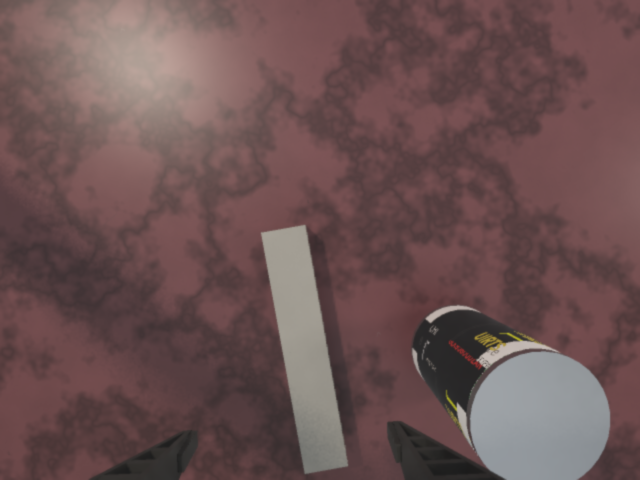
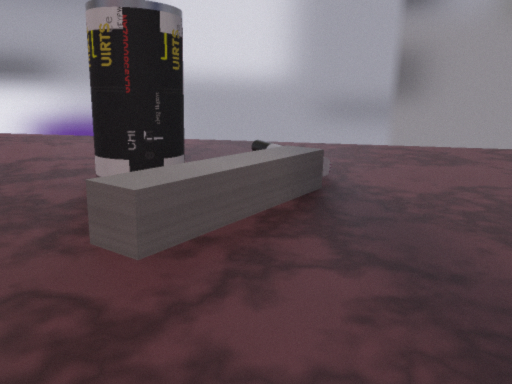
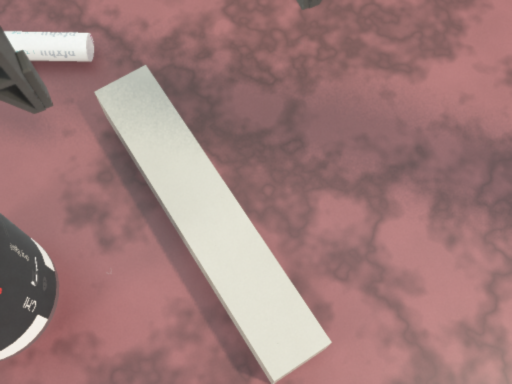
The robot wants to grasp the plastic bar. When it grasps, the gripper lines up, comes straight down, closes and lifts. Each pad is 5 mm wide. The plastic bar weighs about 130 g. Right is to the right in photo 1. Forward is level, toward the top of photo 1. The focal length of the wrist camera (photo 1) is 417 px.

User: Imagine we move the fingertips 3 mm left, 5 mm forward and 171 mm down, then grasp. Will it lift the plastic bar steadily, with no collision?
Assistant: Yes

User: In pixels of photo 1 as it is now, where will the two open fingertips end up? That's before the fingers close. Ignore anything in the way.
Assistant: (261, 313) and (342, 309)

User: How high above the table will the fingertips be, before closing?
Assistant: 15 mm

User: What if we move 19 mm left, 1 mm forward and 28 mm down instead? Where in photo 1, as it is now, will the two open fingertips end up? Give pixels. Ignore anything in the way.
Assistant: (170, 398) and (325, 392)

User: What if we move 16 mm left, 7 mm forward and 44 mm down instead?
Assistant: (189, 370) and (330, 363)

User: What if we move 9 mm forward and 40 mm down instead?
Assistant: (225, 366) and (370, 360)
